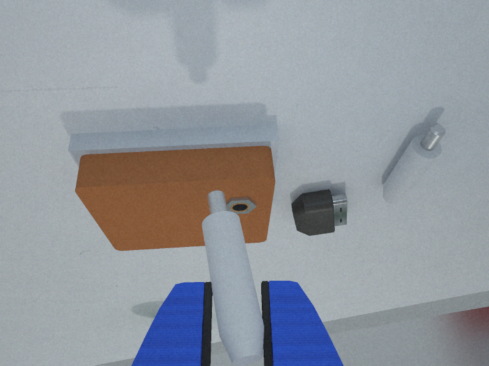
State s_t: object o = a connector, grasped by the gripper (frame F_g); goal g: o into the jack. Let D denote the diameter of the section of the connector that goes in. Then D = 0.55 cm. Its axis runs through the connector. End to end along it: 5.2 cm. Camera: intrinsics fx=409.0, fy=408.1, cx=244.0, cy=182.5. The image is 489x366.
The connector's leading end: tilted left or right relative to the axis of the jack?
Left
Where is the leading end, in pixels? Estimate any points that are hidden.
[215, 193]
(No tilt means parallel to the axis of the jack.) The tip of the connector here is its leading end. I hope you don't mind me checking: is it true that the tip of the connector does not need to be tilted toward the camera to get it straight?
No
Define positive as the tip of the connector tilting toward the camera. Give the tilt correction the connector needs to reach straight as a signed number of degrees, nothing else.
7.6
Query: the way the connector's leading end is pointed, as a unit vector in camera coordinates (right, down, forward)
[-0.19, -0.77, 0.61]
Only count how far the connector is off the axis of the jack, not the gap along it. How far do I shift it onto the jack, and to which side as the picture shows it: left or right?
8.3 mm to the right
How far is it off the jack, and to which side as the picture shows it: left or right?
8.3 mm to the left
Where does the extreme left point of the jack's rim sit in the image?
[232, 207]
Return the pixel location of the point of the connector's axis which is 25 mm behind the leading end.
[228, 263]
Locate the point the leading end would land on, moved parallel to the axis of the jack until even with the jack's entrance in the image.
[214, 174]
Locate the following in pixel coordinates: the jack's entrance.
[240, 207]
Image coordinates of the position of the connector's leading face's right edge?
[221, 193]
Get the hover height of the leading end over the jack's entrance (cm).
0.74
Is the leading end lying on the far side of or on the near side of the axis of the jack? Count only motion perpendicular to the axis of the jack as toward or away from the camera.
Near side
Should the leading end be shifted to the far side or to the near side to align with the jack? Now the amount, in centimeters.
2.48 cm to the far side
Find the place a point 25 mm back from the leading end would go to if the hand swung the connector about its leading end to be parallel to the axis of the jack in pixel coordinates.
[218, 269]
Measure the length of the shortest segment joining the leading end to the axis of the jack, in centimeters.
2.61
